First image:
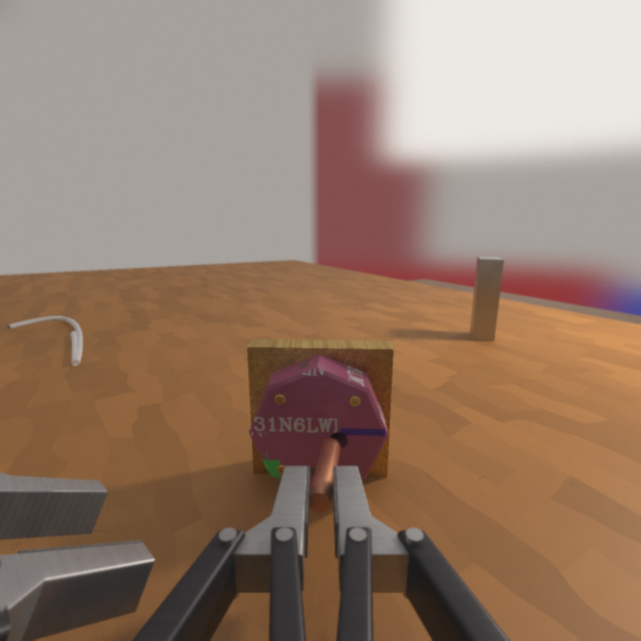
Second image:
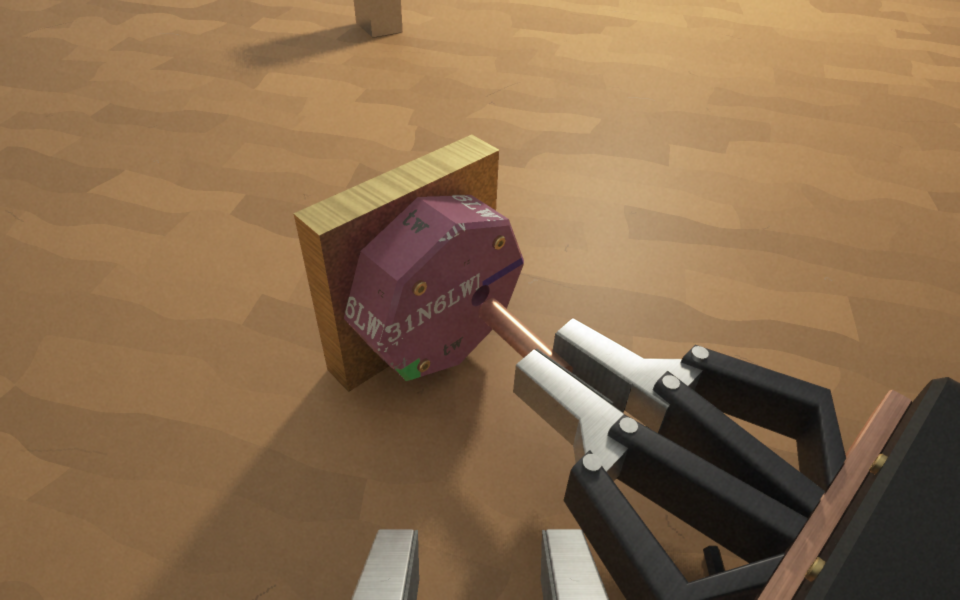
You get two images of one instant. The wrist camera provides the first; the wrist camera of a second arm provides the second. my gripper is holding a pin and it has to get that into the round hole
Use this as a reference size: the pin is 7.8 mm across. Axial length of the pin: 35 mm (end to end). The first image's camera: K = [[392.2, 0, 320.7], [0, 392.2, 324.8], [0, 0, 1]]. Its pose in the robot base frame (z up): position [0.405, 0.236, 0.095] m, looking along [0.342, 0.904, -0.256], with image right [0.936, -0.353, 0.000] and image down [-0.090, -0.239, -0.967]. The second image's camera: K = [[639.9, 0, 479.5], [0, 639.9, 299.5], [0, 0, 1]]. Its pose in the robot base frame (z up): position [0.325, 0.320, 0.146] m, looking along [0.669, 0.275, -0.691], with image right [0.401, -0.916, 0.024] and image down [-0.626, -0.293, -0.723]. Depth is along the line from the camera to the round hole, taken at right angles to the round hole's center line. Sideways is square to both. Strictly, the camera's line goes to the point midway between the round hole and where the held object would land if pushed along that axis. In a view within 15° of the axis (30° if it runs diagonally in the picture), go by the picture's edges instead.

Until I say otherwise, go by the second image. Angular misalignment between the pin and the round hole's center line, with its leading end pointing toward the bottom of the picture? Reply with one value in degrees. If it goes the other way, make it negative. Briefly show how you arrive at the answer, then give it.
Leading end at (487, 308)
20 mm back along its center line: (528, 345)
If it were straight, that would be at (532, 342)
The difference has a component of 4.6 px toward the bottom of the picture
At about 3.28 px/mm, that's 4.6 / 3.28 = 1.4 mm
Its rear end leans asin(1.4 / 20) = 4° that way, so its leading end points toward the top of the picture
Answer: -4
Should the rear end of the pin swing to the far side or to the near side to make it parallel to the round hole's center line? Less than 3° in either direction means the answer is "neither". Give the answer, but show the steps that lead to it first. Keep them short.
If it were straight, the pin would be seen about 60° from end-on
It's seen about 56° from end-on
Its rear end leans 60 - 56 = 4° to the near side, so its leading end points to the far side
Answer: far side
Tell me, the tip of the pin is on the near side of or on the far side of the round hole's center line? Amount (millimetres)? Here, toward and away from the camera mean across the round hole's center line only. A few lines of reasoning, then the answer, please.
The second image: leading end at (487, 308), round hole at (480, 295)
The first image: leading end at (331, 446), round hole at (338, 440)
Let g be the gap along the axis, d the offset away from the second image's camera, and s the offset downward in the second image
s ≈ 1.8 mm
In the second image it looks 4.3 mm out along the axis: 0.85 g + 0.52 d = 4.3
In the first image it looks -3.1 mm across the axis (right is positive): 0.59 d - 0.81 s = -3.1
Solving: g = 6.8 mm, d = -2.8 mm
Answer: near side, 2.8 mm
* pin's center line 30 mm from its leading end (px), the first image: (321, 492)
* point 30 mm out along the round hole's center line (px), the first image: (338, 484)
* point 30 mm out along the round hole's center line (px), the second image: (547, 346)
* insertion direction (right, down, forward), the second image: [-0.68, -0.52, 0.52]
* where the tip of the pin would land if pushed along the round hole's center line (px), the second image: (473, 297)
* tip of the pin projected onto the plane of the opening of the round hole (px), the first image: (331, 437)
